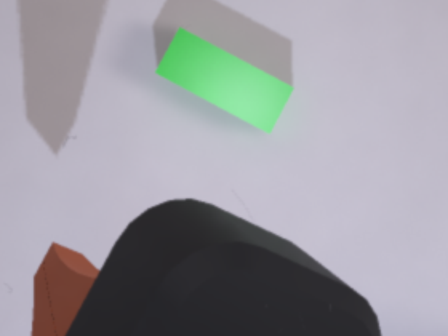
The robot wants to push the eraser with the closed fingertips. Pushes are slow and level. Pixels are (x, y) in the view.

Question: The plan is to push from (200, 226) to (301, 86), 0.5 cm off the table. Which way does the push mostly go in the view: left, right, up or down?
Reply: up

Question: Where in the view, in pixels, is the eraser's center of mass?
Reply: (224, 80)

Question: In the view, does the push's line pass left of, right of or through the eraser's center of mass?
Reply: Right of it

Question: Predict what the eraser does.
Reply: It slides, and turns counterclockwise by about 45° (seen from above).
